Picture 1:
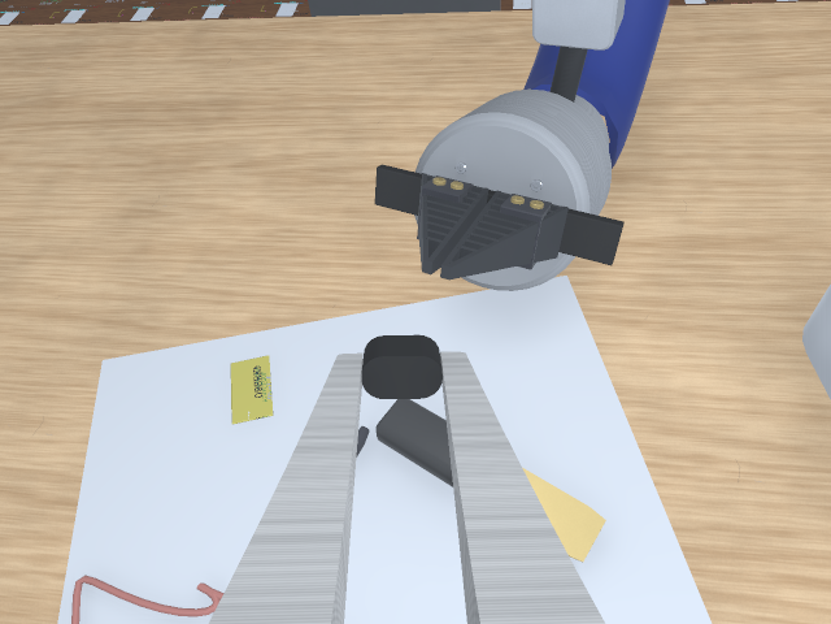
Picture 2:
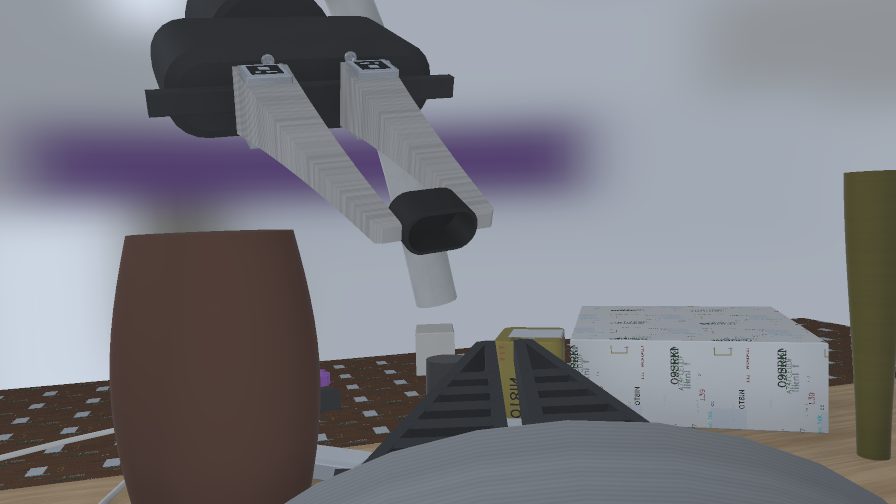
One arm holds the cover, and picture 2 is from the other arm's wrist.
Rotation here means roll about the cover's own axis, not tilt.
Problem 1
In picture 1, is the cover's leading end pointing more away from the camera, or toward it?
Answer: away
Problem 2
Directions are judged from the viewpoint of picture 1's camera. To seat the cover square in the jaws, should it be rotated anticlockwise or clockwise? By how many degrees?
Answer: 0°
